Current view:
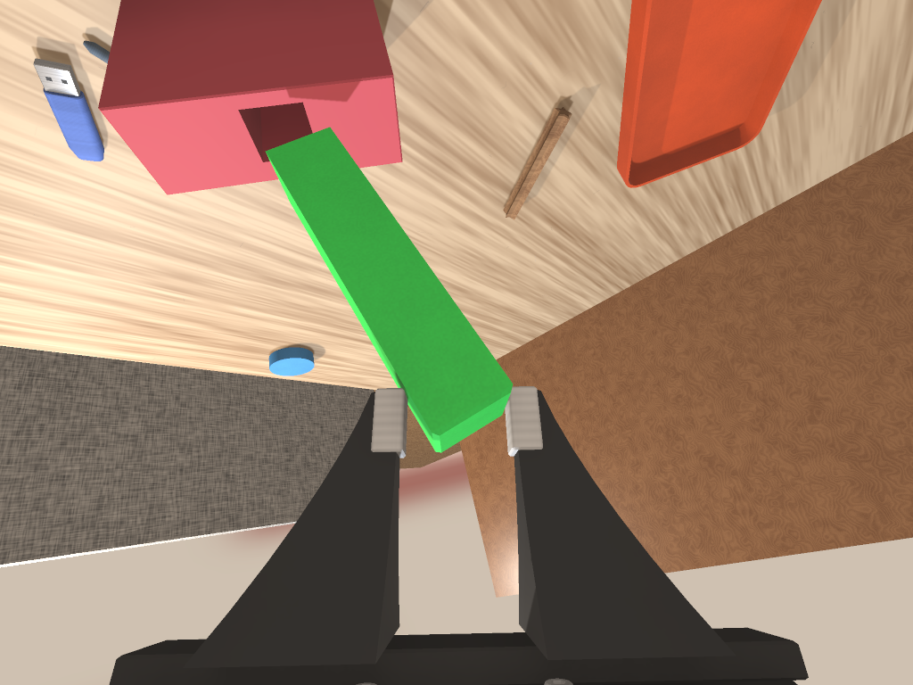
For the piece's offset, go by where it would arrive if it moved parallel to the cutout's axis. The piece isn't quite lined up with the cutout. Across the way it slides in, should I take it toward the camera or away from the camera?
away
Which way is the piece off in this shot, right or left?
It's off to the right.
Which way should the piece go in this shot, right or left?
It should go left.
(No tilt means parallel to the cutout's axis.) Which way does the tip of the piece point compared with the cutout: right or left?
Left
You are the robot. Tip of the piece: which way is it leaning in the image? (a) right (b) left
b
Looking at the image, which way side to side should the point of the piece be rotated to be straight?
Right
